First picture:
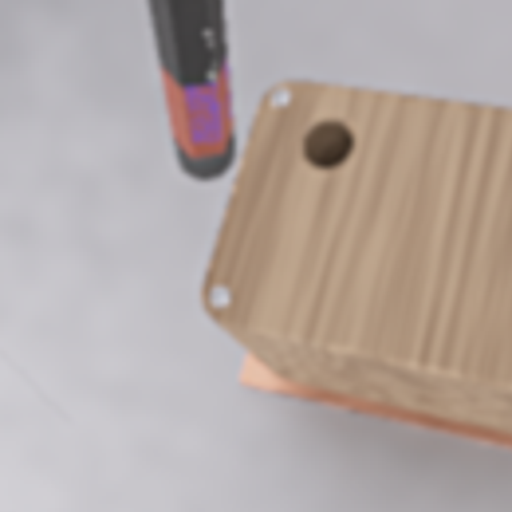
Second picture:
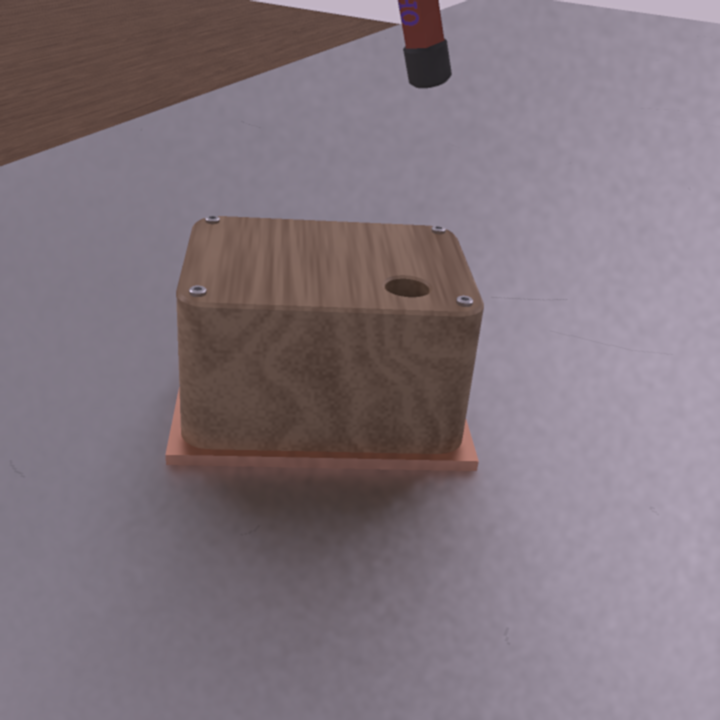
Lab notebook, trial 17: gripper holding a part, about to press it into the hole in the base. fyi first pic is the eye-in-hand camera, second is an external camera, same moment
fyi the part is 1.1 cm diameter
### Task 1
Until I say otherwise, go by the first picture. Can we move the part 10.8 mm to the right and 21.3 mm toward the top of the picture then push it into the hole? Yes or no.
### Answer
No. Tilt the part's back end 17 deg to the left, pivoting on its lower end. Then make that move, and push it straight in.
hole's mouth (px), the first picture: (327, 142)
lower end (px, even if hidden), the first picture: (206, 154)
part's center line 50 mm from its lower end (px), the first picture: (188, 16)
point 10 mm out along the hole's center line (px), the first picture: (314, 123)
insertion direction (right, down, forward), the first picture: [0.32, 0.49, 0.81]
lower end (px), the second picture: (430, 81)
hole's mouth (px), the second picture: (407, 286)
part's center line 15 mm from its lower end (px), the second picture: (421, 21)
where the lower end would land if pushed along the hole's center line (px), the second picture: (411, 249)
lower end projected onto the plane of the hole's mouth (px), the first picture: (280, 242)

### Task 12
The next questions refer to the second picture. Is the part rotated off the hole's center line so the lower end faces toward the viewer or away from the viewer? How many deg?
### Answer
away, 7 deg

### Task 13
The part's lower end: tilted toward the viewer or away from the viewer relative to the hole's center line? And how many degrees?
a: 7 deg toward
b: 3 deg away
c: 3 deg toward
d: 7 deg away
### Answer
d
